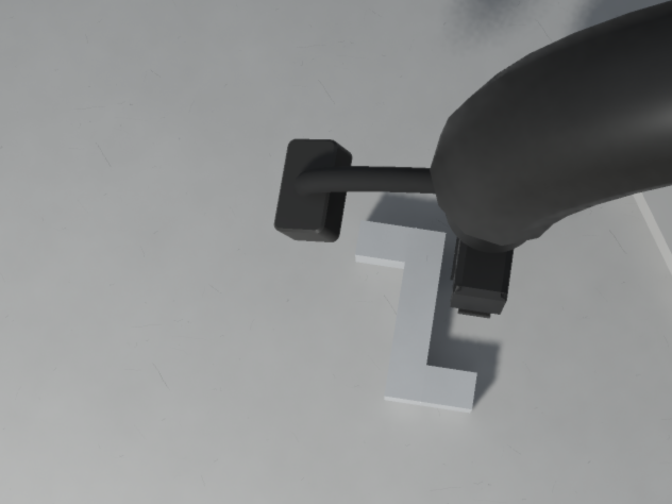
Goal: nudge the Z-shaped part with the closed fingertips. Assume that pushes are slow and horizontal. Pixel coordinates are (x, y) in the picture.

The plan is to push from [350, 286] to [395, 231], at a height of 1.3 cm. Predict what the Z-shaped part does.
It slides, and turns clockwise by about 20° (seen from above).
